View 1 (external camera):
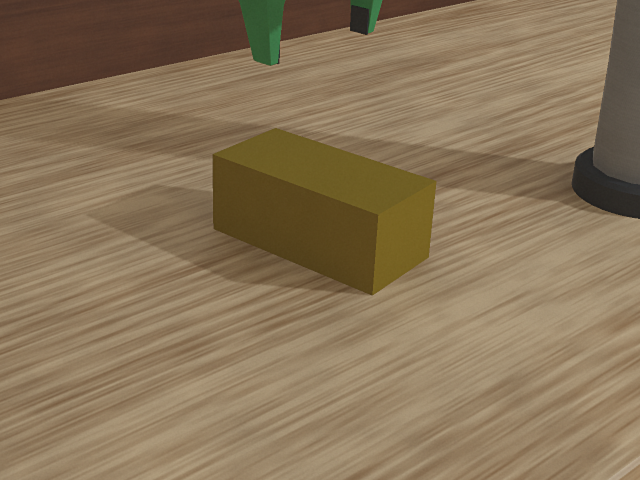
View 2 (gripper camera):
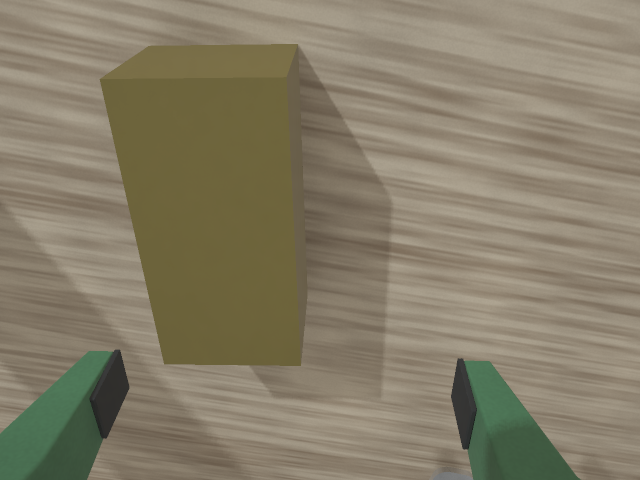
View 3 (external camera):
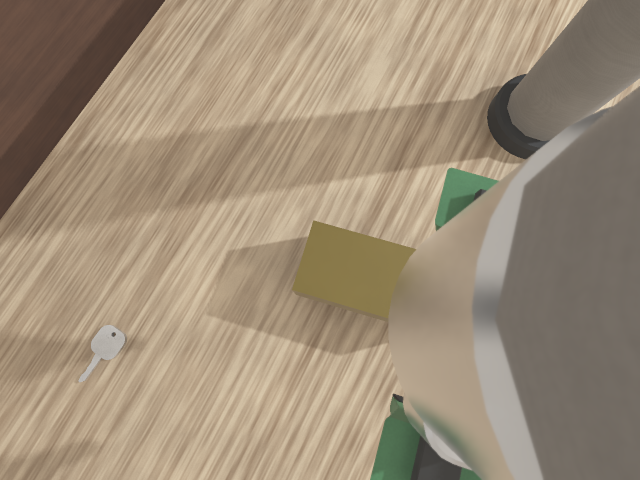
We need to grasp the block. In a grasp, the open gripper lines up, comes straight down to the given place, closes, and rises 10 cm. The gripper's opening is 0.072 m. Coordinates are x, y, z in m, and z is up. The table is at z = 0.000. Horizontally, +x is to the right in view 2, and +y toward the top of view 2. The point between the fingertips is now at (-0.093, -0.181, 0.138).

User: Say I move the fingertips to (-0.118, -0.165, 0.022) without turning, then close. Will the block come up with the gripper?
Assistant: No.

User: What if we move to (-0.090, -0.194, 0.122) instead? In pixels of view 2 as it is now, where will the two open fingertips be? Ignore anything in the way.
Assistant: (166, 363) and (446, 370)

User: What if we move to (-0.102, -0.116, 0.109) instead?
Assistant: (69, 35) and (422, 38)

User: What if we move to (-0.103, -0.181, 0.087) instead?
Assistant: (148, 246) and (388, 251)
